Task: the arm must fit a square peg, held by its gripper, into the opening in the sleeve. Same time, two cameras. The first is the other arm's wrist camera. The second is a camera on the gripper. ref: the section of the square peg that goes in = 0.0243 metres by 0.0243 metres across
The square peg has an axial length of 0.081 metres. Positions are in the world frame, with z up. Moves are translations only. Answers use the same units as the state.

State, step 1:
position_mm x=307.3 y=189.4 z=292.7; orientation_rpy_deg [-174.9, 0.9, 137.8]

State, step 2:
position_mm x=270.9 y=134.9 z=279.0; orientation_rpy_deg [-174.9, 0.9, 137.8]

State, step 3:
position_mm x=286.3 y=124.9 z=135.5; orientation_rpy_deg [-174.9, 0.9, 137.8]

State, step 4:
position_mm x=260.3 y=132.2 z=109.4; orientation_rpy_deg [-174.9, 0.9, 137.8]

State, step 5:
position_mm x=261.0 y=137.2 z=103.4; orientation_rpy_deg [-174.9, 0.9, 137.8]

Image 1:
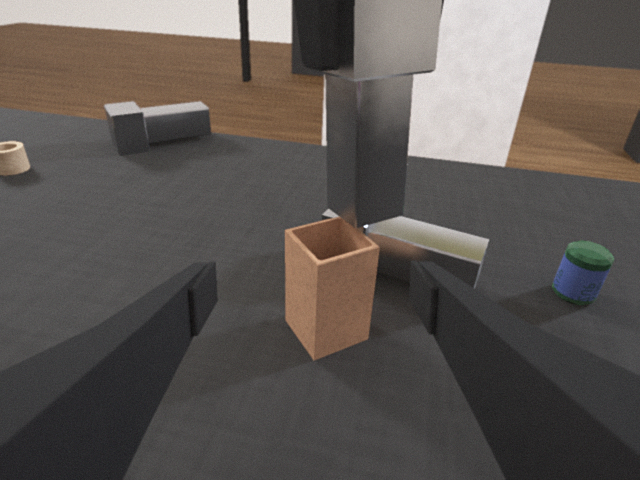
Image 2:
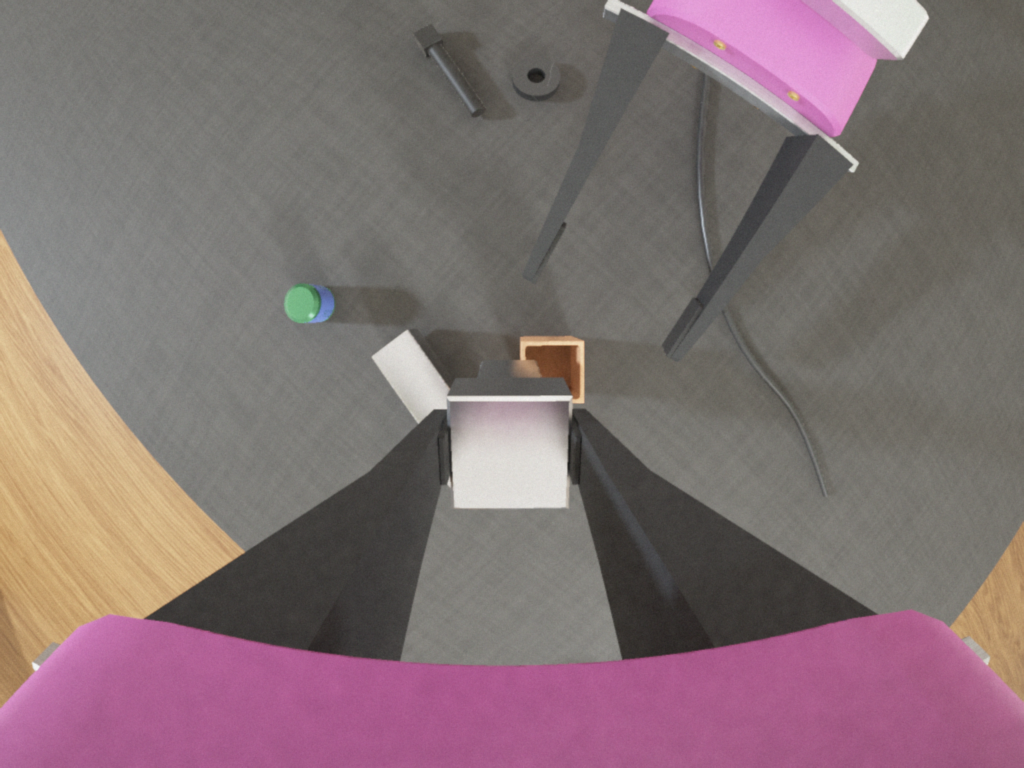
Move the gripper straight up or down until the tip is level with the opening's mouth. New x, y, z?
x=261.0 y=137.2 z=98.4
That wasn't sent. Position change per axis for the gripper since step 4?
x=0.7 y=5.0 z=-6.0
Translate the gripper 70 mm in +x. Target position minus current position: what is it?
x=70.0 y=0.0 z=0.0
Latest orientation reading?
[-174.9, 0.9, 137.8]
